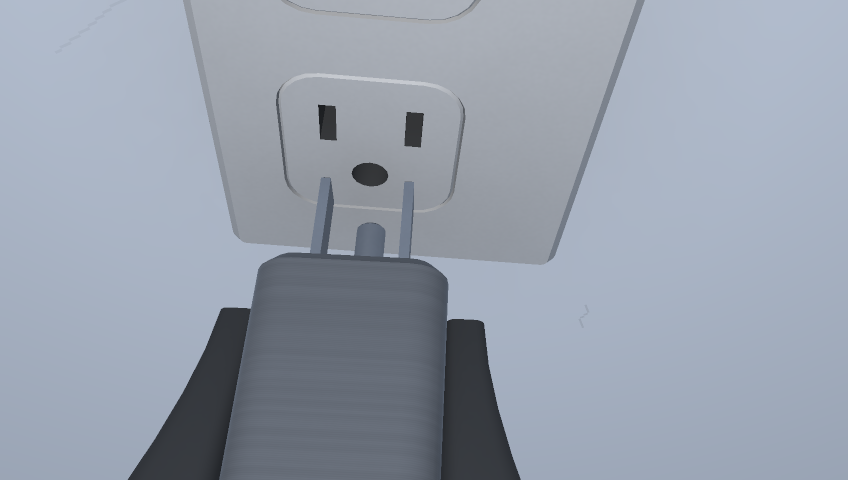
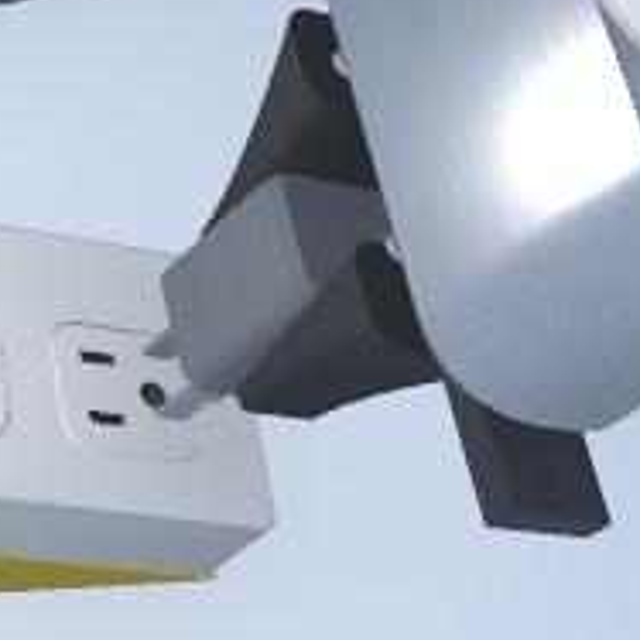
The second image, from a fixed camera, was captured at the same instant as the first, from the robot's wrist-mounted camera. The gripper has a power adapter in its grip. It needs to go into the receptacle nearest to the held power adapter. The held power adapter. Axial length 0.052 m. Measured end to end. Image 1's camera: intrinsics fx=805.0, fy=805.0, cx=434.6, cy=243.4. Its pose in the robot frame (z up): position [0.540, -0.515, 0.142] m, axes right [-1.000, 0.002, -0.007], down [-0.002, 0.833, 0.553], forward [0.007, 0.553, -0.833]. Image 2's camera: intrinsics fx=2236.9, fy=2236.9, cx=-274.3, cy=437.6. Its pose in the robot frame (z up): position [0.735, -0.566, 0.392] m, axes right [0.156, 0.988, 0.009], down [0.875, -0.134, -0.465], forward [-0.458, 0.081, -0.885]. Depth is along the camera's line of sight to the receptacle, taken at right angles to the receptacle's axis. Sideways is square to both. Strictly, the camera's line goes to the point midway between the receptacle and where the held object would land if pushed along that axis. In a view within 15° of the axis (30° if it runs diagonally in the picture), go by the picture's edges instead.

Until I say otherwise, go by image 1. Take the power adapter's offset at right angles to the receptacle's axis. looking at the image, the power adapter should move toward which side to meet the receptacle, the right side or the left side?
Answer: the left side

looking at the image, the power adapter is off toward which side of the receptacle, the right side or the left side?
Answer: the right side

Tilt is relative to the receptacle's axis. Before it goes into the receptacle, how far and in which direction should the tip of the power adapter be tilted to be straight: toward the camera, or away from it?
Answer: 3° away from the camera

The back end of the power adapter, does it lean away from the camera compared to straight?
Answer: Yes

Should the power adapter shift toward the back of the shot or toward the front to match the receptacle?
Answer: Toward the front

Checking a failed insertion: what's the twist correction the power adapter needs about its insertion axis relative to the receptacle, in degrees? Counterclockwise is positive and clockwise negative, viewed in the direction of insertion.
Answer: -3°

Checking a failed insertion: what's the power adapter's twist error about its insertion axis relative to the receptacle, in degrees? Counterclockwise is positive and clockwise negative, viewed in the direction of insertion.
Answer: 3°
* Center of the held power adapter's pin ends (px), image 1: (370, 208)
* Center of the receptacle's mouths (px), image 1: (370, 149)
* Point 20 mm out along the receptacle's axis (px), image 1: (358, 258)
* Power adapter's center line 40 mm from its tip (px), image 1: (344, 453)
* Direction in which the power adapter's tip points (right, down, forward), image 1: [0.04, -0.85, 0.53]
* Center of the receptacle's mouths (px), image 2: (126, 391)
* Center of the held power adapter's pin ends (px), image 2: (184, 389)
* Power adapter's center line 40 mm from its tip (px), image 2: (321, 280)
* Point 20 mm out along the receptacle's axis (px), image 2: (184, 338)
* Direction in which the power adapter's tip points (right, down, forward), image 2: [-0.42, 0.45, 0.79]
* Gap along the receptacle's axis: 3 mm
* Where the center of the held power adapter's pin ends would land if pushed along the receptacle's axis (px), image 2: (175, 396)
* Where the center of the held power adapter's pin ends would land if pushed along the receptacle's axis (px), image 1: (371, 193)
